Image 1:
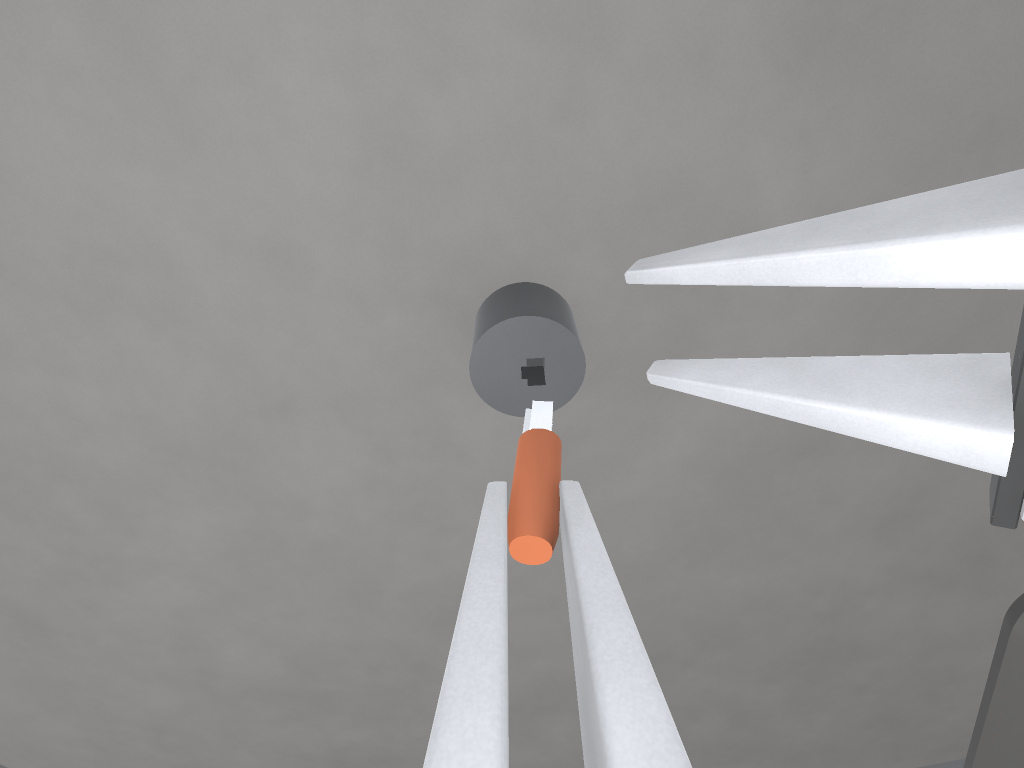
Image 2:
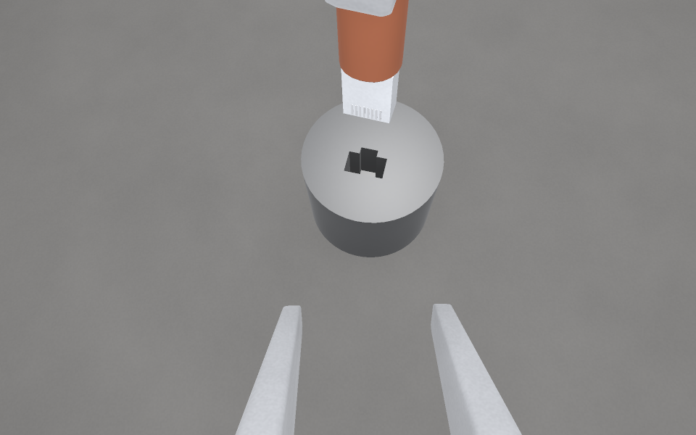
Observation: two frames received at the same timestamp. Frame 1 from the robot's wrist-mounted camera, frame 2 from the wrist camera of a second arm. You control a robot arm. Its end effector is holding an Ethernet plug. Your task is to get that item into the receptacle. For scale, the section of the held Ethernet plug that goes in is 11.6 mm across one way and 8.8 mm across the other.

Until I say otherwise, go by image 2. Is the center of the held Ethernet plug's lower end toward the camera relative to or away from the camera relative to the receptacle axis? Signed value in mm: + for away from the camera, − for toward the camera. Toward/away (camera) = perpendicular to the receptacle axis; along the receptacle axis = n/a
-0.7
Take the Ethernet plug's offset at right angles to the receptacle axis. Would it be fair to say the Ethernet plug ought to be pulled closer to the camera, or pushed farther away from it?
pushed
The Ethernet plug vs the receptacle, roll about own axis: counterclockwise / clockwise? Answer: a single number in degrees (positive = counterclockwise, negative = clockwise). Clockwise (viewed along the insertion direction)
-3
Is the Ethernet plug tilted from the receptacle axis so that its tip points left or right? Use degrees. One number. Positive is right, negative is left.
0
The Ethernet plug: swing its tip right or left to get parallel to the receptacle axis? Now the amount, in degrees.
0°
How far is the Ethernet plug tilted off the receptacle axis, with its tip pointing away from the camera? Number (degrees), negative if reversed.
-7
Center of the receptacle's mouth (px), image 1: x=536, y=372
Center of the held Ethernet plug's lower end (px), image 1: x=542, y=415
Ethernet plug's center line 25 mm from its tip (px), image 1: x=537, y=467
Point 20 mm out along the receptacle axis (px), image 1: x=539, y=401
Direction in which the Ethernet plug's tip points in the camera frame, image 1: [0.10, -0.55, 0.83]
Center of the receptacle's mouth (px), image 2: x=365, y=164
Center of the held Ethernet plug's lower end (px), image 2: x=369, y=109
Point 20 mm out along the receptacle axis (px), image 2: x=366, y=128
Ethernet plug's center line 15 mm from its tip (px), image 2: x=370, y=61
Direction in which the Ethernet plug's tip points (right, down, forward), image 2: [0.03, 0.48, 0.88]
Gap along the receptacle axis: 29.8 mm
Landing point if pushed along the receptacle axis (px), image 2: x=368, y=166
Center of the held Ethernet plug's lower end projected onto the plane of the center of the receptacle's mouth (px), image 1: x=537, y=369
